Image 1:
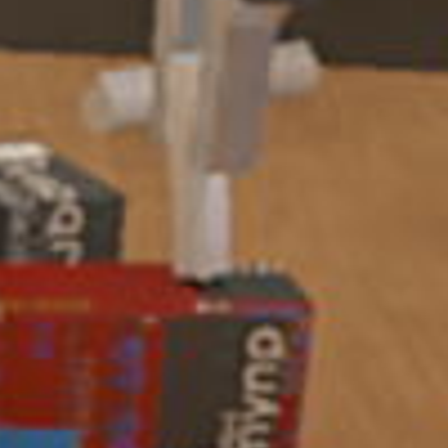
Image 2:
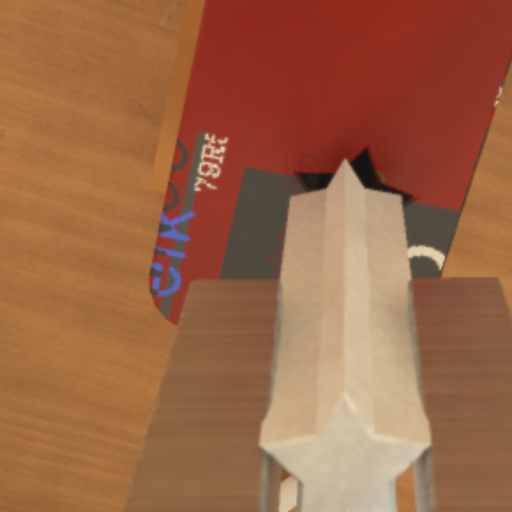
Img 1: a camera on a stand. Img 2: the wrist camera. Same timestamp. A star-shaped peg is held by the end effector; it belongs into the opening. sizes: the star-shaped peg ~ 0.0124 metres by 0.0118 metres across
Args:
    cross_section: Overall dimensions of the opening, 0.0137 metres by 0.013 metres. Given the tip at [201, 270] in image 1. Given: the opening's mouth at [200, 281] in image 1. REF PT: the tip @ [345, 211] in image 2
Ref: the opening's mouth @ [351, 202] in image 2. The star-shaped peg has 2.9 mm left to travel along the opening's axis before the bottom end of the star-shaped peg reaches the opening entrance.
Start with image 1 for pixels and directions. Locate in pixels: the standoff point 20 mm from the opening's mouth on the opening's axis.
[209, 197]
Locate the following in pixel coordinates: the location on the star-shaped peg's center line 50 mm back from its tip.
[192, 61]
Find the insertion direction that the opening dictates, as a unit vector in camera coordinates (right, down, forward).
[-0.05, 0.93, 0.37]
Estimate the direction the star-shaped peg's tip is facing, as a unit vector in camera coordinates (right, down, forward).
[0.09, 0.90, 0.43]
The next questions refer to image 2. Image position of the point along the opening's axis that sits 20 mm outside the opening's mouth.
[353, 304]
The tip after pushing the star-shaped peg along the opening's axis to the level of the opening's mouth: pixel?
[345, 198]
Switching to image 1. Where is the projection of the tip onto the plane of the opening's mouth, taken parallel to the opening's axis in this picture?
[200, 282]
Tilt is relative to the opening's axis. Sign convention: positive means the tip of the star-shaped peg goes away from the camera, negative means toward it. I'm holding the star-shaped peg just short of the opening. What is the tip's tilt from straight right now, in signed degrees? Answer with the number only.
5
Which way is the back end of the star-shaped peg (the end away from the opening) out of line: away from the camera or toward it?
Toward it
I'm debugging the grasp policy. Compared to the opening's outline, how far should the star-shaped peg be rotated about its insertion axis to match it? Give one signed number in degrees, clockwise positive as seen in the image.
14°
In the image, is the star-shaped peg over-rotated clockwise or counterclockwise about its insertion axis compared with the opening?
counterclockwise
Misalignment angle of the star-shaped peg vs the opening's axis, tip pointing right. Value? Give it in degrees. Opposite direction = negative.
8
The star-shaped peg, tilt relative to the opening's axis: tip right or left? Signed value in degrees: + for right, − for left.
8
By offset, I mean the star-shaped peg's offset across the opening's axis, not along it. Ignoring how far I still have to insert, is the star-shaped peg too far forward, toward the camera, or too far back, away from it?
It's too far forward.
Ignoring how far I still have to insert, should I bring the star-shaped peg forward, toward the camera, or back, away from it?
I should bring it back.
